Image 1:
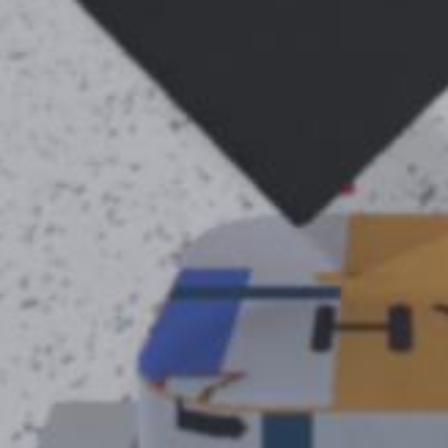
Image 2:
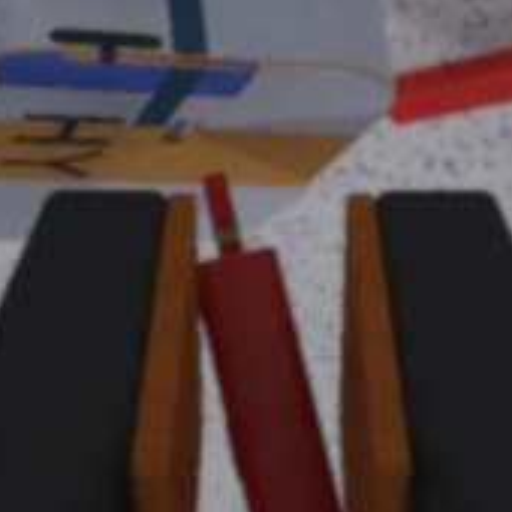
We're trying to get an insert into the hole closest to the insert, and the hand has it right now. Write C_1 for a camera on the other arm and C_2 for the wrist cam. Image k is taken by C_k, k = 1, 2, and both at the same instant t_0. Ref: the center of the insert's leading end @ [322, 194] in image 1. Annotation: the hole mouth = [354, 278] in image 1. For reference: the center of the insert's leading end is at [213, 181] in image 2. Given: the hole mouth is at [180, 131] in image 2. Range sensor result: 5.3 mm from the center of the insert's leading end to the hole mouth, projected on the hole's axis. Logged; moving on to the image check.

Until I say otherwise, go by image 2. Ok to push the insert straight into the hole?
Not yet. Swing the insert's back end 7.0° left and 2.9° to the near side, pivoting on its leading end. Twist it 21.7° clockwise, as seen from its back end. Move the insert 2 mm left and 2 mm to the far side. Then guide it straight in.
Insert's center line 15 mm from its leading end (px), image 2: [256, 356]
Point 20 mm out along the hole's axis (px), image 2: [205, 361]
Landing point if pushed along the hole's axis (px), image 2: [206, 121]
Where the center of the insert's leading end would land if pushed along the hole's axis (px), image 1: [322, 271]

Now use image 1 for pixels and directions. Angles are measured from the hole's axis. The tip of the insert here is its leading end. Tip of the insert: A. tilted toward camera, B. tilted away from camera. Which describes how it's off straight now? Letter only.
A
